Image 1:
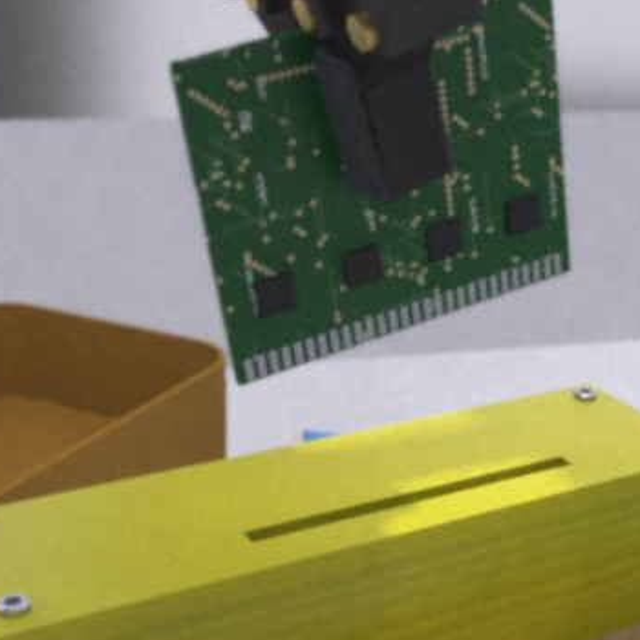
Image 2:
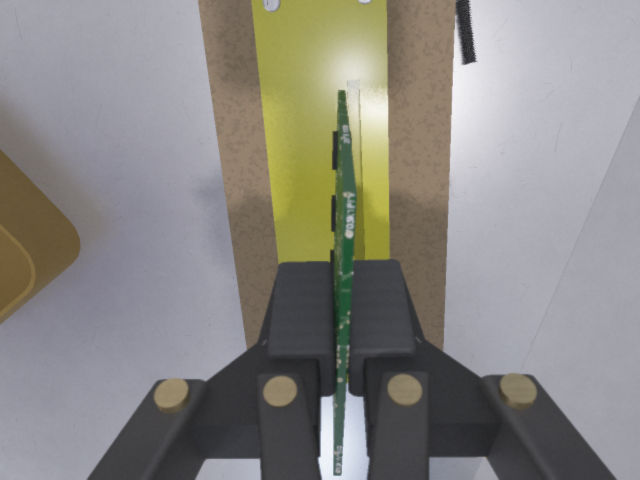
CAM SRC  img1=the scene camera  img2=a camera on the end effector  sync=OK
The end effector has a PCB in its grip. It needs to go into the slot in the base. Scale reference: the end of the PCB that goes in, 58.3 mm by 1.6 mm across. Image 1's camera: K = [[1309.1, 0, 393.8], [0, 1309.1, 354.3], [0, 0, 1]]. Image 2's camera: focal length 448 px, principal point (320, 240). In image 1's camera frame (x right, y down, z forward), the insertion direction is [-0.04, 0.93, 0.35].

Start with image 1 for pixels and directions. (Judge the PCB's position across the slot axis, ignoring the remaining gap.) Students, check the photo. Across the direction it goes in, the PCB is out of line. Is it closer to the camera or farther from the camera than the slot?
Farther
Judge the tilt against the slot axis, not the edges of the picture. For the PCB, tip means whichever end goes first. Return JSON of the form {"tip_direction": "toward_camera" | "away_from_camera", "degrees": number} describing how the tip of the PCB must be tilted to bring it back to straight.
{"tip_direction": "toward_camera", "degrees": 8.4}
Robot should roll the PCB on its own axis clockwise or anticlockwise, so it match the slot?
anticlockwise
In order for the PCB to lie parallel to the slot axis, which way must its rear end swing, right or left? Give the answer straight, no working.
right
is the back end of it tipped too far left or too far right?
left
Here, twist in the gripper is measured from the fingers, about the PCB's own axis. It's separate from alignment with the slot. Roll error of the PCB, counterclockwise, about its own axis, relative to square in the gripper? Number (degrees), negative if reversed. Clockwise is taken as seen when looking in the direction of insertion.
-2.8
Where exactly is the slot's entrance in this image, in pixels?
(418, 496)
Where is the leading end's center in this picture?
(410, 324)
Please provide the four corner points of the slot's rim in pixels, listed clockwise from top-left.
(242, 532), (560, 456), (572, 464), (252, 542)
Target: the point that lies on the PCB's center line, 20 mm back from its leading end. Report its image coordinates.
(395, 206)
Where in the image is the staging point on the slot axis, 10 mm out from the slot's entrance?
(421, 439)
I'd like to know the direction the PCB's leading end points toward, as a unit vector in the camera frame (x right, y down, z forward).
[0.12, 0.87, 0.48]
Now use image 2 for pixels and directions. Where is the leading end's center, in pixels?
(337, 212)
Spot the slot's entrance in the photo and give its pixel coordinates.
(357, 185)
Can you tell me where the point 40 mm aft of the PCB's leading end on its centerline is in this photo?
(341, 326)
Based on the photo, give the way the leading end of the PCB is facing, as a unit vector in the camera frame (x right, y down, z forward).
[0.02, -0.53, 0.85]
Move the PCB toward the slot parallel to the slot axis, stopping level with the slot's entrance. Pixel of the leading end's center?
(340, 185)
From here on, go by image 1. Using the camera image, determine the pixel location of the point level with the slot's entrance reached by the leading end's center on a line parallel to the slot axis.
(403, 483)
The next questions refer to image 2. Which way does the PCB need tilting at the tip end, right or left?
Right
